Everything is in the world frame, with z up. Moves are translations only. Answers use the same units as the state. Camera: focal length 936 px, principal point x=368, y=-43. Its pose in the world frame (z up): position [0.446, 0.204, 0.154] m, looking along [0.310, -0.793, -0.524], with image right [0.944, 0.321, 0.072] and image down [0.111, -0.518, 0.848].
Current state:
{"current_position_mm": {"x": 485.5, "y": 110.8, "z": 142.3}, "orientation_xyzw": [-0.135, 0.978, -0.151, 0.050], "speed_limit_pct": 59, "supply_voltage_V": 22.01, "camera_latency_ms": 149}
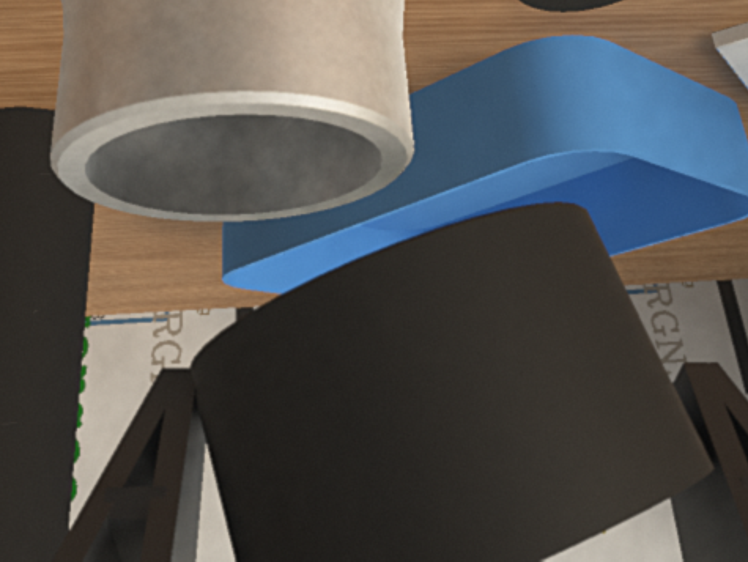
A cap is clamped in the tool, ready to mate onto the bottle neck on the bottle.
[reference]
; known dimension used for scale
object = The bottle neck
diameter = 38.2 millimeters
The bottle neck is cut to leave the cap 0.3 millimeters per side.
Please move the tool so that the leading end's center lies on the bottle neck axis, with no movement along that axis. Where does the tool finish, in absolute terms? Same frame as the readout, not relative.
{"x": 470.0, "y": 107.3, "z": 142.3}
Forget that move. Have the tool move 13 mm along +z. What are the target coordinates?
{"x": 485.5, "y": 110.8, "z": 155.3}
